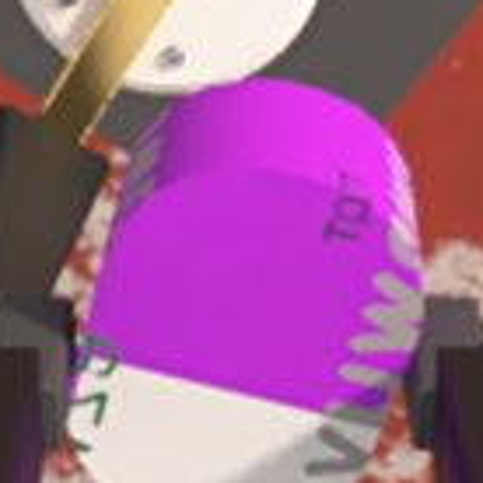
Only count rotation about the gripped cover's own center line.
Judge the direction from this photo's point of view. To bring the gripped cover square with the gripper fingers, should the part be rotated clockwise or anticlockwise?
anticlockwise
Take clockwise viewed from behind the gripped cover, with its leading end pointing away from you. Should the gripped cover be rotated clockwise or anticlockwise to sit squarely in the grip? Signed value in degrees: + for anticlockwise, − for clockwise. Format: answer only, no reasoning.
15
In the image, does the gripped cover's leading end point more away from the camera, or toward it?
away
